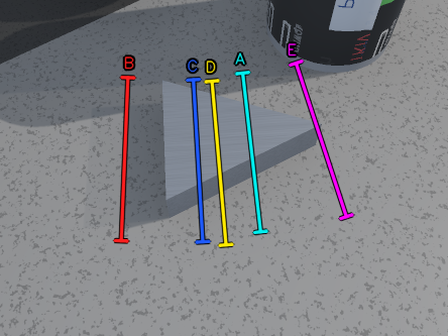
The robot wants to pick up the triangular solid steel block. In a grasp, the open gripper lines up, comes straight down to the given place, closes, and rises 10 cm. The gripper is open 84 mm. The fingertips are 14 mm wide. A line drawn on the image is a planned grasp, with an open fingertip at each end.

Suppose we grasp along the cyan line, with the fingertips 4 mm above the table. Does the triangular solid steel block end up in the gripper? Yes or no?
Yes
